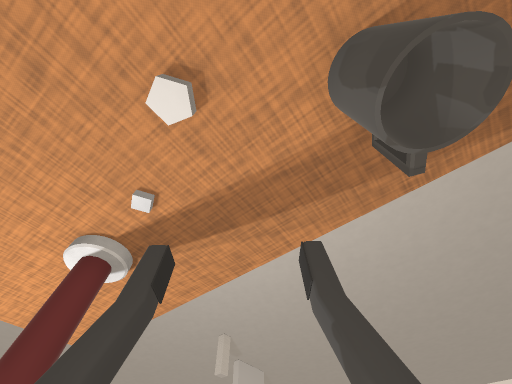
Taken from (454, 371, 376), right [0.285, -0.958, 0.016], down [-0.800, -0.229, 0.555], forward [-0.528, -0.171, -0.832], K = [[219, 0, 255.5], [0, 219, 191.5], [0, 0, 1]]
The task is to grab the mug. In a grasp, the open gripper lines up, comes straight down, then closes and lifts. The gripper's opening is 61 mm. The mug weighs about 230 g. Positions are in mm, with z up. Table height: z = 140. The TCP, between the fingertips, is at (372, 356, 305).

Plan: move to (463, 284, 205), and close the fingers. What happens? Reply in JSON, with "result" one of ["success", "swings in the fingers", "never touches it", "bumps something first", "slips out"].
{"result": "success"}

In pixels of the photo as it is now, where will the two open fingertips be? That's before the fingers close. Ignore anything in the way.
(332, 74) and (420, 72)

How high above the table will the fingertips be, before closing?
65 mm

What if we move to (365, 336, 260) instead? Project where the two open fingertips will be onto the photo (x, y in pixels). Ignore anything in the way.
(221, 214) and (311, 211)

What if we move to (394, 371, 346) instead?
(73, 313) and (309, 307)

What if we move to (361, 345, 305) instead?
(191, 271) and (310, 268)

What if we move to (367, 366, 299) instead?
(155, 248) and (275, 245)

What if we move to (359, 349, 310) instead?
(180, 283) and (303, 280)

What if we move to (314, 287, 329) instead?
(273, 373) and (378, 371)

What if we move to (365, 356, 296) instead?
(174, 249) and (290, 246)

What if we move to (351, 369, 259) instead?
(170, 218) and (258, 216)
